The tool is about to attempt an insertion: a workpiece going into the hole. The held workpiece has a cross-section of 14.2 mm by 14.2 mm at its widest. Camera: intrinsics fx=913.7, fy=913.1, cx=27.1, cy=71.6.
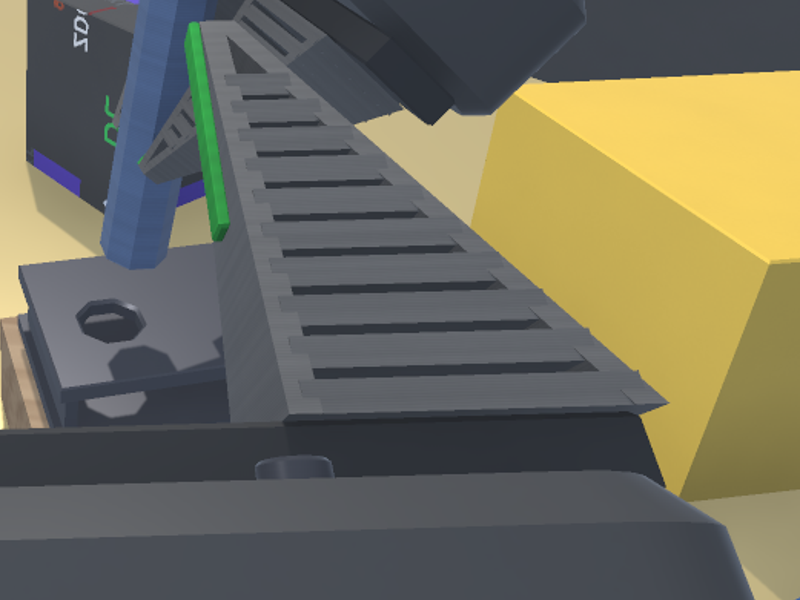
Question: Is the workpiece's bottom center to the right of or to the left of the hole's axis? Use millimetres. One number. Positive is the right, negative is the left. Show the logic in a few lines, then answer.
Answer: Bottom at (132, 252), hole at (110, 320)
Gap along the axis ≈ 21.4 mm
Pushed straight in, it lands at (127, 328)
Its miss has a component of 17.4 px to the right
Scale that way ≈ 4.21 px/mm
Offset = 17.4 / 4.21 = 4.1 mm
Final answer: 4.1
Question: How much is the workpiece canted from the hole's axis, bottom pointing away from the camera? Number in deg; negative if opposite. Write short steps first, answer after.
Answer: Bottom at (132, 252)
50 mm back along its center line: (168, 52)
If it were straight, that would be at (145, 49)
The difference has a component of 1.0 px nearer to the camera
At about 1.77 px/mm, that's 1.0 / 1.77 = 0.6 mm
Its tail end leans asin(0.6 / 50) = 1° that way, so its bottom points further from the camera
Final answer: 1
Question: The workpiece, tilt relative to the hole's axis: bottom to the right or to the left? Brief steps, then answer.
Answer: Bottom at (132, 252)
50 mm back along its center line: (168, 52)
If it were straight, that would be at (145, 49)
The difference has a component of 23.7 px to the right
At about 4.88 px/mm, that's 23.7 / 4.88 = 4.9 mm
Its tail end leans asin(4.9 / 50) = 6° that way, so its bottom points to the left
Final answer: Left
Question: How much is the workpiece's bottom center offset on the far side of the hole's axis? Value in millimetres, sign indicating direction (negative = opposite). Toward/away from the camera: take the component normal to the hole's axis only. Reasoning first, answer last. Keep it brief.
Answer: Bottom at (132, 252), hole at (110, 320)
Gap along the axis ≈ 21.4 mm
Pushed straight in, it lands at (127, 328)
Its miss has a component of 6.5 px nearer to the camera
Scale that way ≈ 2.68 px/mm
Offset = 6.5 / 2.68 = 2.4 mm
Final answer: -2.4
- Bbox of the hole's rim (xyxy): [79, 300, 142, 340]
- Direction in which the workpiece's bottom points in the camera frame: [-0.10, 0.91, 0.41]
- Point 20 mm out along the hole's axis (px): (114, 250)
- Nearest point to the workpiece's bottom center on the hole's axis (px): (114, 244)
